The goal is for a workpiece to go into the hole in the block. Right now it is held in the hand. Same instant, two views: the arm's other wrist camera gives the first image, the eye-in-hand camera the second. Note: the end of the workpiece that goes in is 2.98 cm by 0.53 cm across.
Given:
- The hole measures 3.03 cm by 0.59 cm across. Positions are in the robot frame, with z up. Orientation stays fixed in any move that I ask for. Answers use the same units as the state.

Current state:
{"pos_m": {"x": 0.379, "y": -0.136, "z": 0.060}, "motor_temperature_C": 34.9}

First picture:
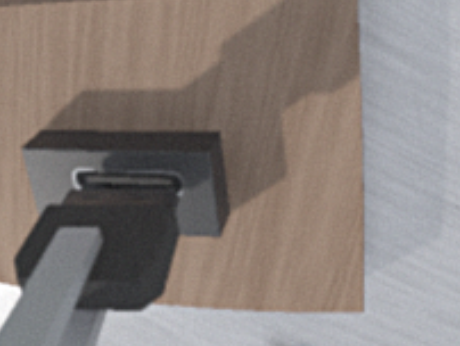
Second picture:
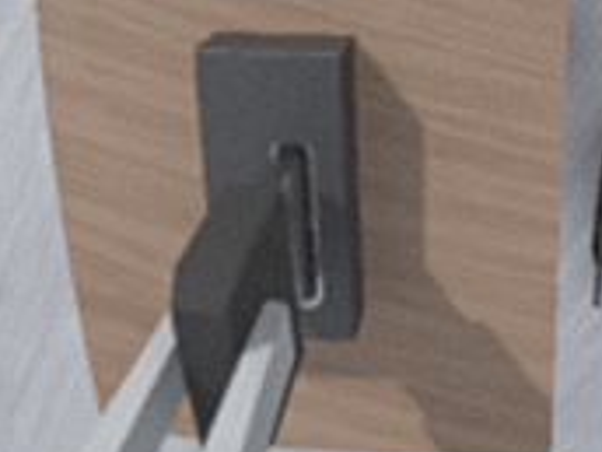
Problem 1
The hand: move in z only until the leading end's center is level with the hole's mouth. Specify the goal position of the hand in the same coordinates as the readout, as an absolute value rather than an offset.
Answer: {"x": 0.379, "y": -0.136, "z": 0.055}

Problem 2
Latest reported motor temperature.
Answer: 34.9 C
